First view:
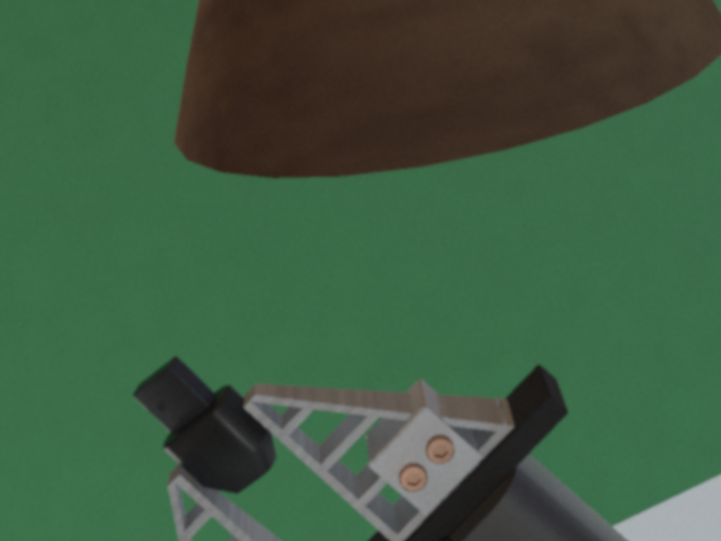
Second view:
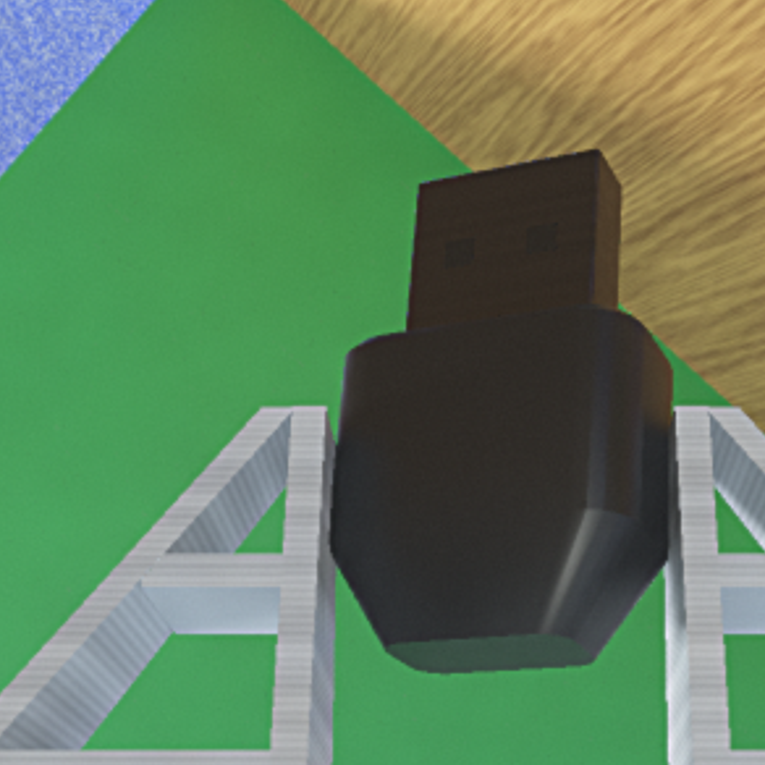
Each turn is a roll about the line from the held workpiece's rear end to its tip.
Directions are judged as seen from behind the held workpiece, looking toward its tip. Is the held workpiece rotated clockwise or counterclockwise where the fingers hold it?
Counterclockwise
